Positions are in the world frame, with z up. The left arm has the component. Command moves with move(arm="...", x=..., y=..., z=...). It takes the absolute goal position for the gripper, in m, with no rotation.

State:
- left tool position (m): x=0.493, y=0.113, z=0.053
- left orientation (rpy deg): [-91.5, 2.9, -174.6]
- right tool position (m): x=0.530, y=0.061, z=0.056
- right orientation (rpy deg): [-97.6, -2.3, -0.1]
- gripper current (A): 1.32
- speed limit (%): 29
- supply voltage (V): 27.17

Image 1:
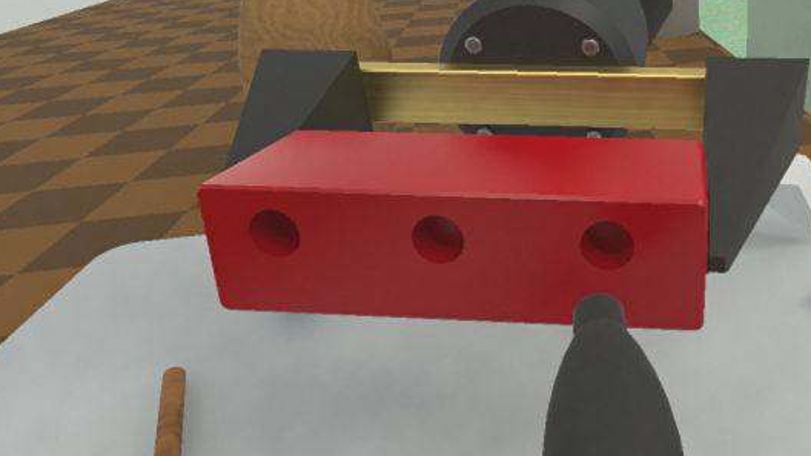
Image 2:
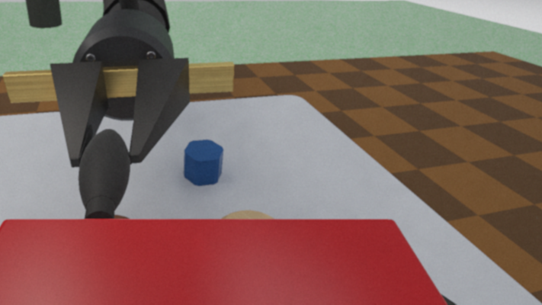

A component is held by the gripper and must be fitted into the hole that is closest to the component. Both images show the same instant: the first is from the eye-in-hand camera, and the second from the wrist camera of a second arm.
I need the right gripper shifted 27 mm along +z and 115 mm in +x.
move(arm="right", x=0.645, y=0.061, z=0.083)
